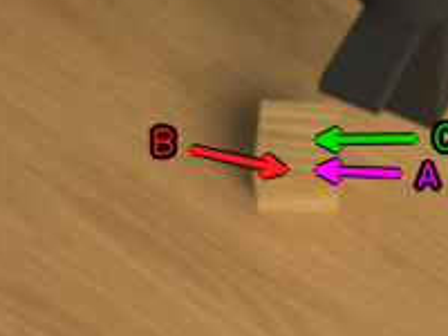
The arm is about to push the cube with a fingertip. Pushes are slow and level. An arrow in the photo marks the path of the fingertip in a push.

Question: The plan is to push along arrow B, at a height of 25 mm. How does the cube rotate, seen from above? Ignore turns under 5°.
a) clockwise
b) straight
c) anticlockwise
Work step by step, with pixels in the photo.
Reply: The push goes from [193, 149] to [282, 169].
In the photo, it goes mostly right.
The center of mass is at [299, 158]. Projected to the push's height, it's at [299, 146].
The push's line passes below the center of mass.
Pushing right, below the center of mass, turns it counterclockwise.
Answer: c
